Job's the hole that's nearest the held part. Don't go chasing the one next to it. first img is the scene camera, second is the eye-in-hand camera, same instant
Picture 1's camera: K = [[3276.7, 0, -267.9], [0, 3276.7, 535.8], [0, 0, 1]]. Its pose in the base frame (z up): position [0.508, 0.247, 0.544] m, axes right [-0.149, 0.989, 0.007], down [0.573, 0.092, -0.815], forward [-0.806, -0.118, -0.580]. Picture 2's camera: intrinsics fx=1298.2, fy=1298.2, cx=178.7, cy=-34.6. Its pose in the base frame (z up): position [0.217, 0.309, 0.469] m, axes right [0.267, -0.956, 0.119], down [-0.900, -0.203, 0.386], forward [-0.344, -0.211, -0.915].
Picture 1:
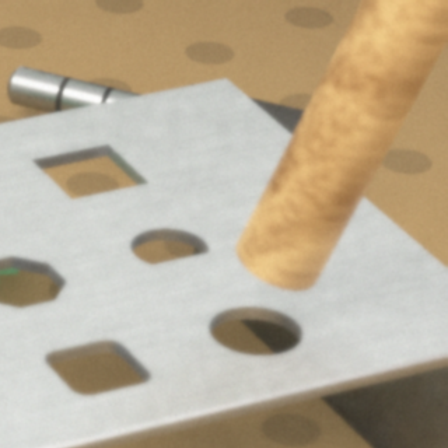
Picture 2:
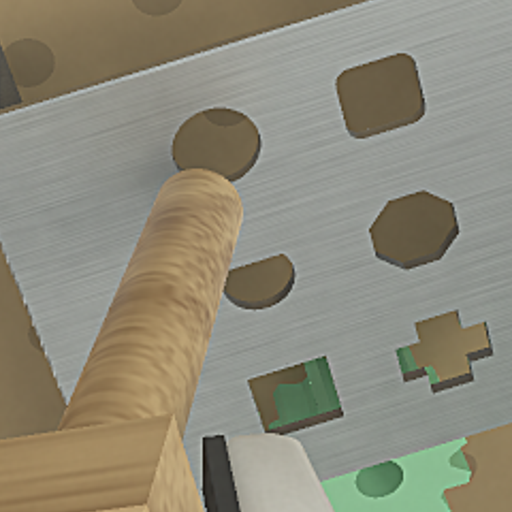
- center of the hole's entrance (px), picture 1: [255, 330]
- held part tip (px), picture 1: [276, 262]
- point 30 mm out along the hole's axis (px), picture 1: [279, 128]
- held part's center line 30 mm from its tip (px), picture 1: [374, 78]
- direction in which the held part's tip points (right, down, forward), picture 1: [-0.30, 0.72, 0.63]
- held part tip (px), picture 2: [199, 209]
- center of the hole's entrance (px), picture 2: [216, 147]
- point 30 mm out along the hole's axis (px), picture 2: [254, 281]
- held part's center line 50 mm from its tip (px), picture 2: [119, 437]
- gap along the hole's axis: 7.4 mm
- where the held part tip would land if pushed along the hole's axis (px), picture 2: [192, 179]
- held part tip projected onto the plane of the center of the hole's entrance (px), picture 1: [271, 310]

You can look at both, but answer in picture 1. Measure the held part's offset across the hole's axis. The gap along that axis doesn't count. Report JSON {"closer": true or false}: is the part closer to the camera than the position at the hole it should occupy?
{"closer": false}

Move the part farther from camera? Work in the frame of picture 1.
No

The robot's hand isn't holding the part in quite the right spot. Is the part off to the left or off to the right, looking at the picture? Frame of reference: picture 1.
It's off to the right.

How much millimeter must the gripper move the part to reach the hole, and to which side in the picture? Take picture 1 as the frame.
1.7 mm to the left

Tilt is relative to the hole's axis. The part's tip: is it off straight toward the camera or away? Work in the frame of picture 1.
Away, by 2°.

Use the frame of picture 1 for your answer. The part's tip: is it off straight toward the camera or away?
Away, by 2°.

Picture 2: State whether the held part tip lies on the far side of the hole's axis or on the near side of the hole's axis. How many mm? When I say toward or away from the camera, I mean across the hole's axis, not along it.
far side, 4.0 mm
